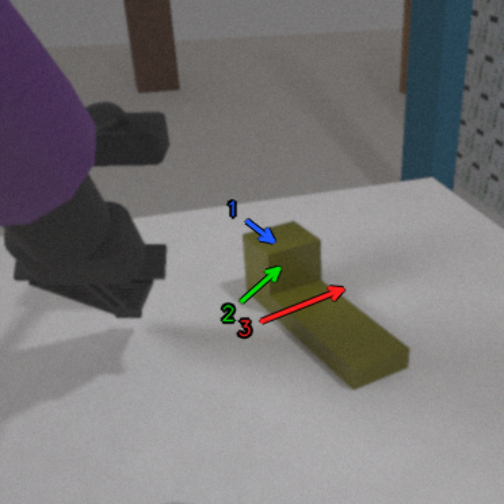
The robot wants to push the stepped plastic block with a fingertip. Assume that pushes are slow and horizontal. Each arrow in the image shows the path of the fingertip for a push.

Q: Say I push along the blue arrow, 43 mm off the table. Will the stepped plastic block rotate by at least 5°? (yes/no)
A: no

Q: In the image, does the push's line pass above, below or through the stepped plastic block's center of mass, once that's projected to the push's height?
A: Through it

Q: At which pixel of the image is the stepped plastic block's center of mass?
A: (306, 295)

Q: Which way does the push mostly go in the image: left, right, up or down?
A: right

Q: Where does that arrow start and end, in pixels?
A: From (247, 221) to (272, 240)
